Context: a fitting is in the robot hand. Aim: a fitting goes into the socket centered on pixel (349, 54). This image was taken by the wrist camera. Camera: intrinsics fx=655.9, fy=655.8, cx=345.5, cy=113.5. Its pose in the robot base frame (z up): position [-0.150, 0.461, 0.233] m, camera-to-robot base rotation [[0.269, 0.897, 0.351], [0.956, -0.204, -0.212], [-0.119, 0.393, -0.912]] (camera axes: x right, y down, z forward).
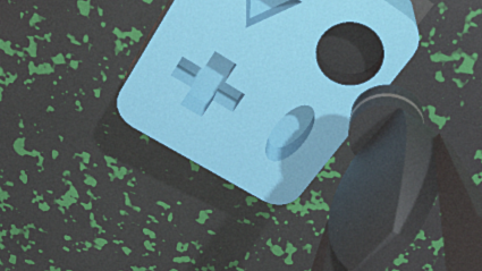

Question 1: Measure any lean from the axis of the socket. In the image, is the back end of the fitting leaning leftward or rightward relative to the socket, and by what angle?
Leftward, 4°
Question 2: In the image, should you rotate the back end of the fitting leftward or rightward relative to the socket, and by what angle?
Rightward, 4°
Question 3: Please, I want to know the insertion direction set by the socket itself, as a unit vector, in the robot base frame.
[-0.10, -0.08, -0.99]
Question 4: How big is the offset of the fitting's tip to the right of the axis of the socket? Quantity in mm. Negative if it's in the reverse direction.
11
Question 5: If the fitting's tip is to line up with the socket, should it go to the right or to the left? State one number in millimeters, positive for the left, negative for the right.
11
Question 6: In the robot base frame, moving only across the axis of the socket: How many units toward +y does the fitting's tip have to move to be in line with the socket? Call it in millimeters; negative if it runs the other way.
-8
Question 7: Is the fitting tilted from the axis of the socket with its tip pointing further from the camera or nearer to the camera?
nearer
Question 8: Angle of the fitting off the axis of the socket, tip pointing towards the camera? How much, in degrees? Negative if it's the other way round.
5
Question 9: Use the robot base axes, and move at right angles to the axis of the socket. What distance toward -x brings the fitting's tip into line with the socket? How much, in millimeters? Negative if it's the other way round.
12
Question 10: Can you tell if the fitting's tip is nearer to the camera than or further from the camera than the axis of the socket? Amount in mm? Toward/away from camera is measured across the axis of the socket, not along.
10 mm further
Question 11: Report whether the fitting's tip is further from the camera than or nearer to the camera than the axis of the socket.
further
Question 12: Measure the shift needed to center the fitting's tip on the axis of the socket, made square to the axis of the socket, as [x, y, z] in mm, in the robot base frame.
[-12.4, -8.3, 1.9]
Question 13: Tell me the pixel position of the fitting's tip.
(387, 114)
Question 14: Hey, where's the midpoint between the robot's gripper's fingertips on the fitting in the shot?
(387, 181)
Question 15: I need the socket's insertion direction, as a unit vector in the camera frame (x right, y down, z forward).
[0.02, -0.46, 0.89]
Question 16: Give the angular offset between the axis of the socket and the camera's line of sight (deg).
22
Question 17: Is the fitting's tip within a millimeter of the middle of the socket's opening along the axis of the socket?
no
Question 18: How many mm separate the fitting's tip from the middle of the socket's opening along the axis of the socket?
24 mm
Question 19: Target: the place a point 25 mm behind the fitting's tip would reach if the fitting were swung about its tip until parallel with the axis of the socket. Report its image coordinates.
(390, 157)
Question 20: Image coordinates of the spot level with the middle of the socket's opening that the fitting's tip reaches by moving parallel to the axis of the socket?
(384, 81)
